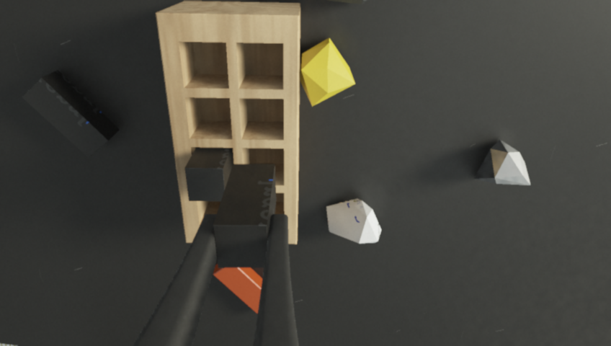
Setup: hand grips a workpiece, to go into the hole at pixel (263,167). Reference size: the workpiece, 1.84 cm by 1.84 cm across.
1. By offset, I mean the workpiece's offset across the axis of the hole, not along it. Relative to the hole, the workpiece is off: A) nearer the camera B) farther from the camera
A

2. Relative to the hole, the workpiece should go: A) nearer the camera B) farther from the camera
B

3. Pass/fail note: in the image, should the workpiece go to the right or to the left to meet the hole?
To the right
